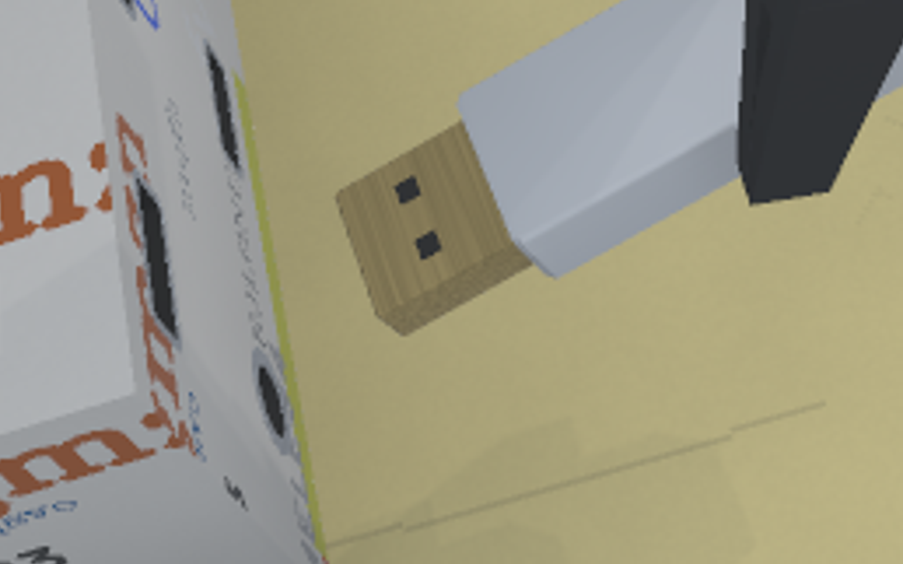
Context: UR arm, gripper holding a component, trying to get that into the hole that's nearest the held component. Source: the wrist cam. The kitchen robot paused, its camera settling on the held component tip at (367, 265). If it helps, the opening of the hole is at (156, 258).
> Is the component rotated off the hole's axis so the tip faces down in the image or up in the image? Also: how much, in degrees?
12° down

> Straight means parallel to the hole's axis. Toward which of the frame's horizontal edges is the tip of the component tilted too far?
Toward the bottom edge

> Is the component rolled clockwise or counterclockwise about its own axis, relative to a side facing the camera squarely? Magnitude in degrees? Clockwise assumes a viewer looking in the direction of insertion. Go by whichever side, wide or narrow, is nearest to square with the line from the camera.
34° clockwise

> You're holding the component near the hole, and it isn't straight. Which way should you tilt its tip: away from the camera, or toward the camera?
toward

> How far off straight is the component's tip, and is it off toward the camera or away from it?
6°, away from the camera

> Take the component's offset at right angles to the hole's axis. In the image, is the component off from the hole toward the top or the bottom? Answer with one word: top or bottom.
bottom

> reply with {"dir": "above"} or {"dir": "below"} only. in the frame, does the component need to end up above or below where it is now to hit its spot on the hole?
{"dir": "above"}

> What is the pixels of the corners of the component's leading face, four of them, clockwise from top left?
(332, 192), (359, 216), (403, 339), (376, 318)

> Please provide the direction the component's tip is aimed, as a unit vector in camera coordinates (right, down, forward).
[-0.86, 0.49, 0.12]

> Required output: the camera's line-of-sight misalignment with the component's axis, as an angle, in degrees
75

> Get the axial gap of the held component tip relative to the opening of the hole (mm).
15.2

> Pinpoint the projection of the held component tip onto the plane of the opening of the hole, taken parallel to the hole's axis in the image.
(178, 323)
